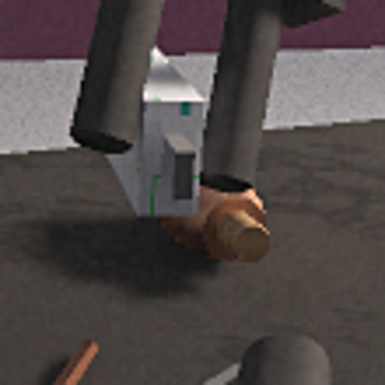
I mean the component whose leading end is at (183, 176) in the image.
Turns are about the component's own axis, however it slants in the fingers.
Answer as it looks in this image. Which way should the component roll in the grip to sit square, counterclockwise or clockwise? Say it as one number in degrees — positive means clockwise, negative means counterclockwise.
22
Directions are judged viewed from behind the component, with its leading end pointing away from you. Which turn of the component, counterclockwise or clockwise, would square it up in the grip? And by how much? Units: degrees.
22° counterclockwise
